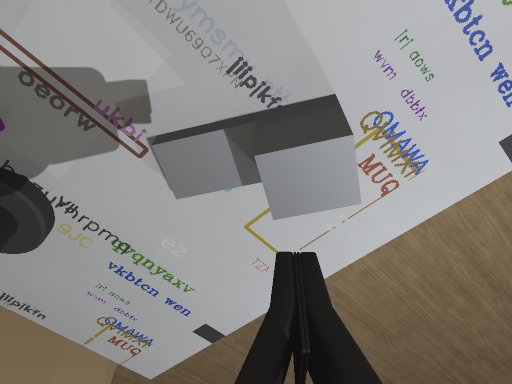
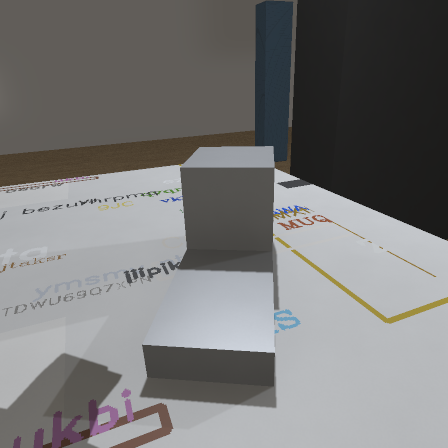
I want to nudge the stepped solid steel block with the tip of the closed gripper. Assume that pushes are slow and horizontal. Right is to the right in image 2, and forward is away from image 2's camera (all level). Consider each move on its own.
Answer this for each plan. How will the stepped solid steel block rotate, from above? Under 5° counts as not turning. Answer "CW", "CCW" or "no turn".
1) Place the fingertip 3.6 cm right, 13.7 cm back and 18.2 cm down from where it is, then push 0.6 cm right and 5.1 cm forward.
no turn
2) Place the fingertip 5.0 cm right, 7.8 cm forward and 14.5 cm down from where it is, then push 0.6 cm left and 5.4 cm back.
no turn
